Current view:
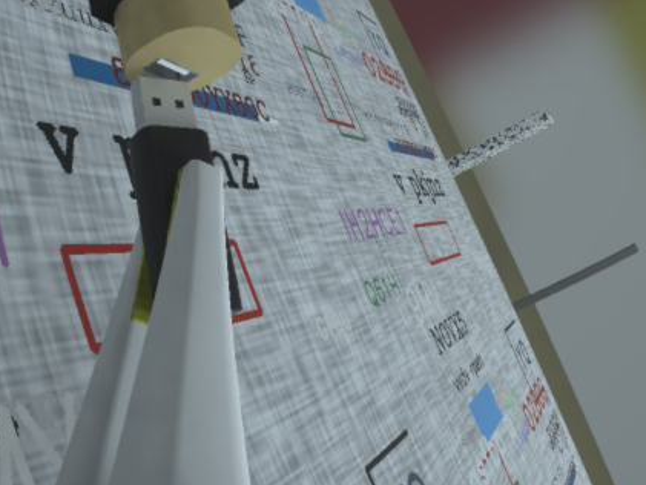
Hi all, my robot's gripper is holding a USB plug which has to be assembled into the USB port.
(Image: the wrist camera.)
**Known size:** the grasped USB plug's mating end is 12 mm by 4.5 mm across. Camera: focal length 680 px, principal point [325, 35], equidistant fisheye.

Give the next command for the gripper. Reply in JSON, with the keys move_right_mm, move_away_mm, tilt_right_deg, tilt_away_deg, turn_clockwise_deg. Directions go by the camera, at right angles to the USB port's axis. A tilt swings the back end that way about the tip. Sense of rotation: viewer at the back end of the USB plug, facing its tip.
{"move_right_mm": 2.9, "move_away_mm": 0.2, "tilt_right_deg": 5, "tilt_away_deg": -2, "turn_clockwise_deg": 23}
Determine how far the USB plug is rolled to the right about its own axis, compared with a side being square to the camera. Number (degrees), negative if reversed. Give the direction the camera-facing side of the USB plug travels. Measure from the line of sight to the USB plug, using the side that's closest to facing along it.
30
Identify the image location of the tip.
[159, 83]
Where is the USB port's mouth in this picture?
[171, 72]
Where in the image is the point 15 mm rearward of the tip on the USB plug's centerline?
[169, 149]
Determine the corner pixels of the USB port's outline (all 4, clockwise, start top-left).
[142, 69], [160, 57], [198, 75], [180, 86]
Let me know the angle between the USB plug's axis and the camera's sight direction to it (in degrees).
63
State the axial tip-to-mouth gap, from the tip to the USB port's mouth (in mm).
2.1
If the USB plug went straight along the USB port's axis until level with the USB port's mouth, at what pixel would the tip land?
[157, 75]
